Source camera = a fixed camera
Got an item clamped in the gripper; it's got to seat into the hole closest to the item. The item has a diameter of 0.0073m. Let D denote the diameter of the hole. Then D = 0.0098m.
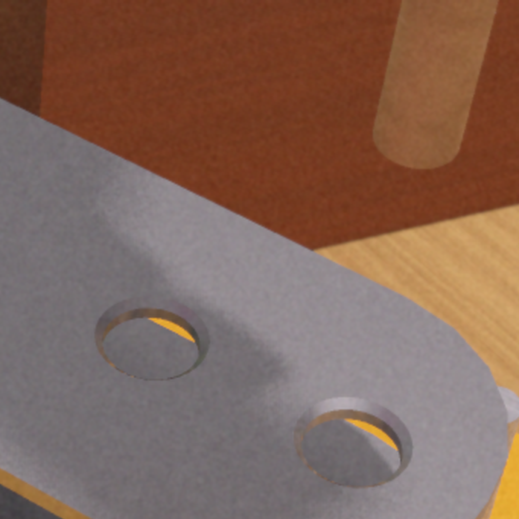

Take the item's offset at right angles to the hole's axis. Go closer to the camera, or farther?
Farther.

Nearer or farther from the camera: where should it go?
farther

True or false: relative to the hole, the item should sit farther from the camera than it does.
True
